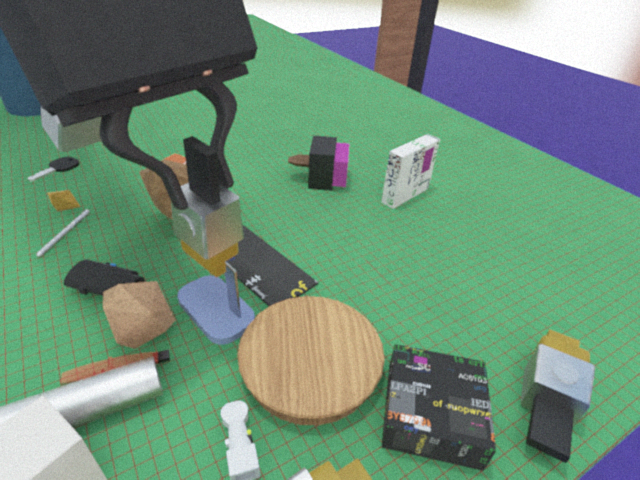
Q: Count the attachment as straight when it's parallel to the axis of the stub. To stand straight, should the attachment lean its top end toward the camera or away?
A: away
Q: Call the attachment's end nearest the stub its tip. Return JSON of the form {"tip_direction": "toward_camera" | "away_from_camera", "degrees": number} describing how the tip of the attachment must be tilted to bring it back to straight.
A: {"tip_direction": "toward_camera", "degrees": 4}
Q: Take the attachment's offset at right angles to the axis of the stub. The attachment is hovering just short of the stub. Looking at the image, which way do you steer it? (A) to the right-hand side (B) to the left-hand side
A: A
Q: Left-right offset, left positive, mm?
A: 11 mm
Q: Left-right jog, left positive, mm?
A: -11 mm
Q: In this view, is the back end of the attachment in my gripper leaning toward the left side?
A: No
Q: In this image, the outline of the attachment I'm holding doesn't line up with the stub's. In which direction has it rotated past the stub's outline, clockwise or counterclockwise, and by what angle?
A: Counterclockwise, 6°.
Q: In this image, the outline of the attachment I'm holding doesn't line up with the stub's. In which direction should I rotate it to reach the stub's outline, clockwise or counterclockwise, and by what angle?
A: Clockwise, 6°.
